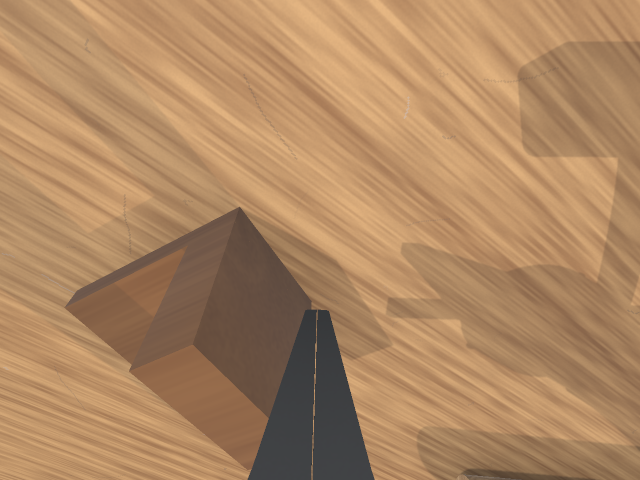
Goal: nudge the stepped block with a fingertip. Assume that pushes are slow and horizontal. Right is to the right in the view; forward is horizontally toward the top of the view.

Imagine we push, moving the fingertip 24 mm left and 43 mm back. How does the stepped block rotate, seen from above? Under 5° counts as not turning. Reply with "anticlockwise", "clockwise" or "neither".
clockwise

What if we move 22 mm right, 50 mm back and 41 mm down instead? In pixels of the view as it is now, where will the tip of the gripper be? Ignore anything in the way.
(373, 333)

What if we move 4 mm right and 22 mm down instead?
(331, 266)

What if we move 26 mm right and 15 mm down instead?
(404, 280)
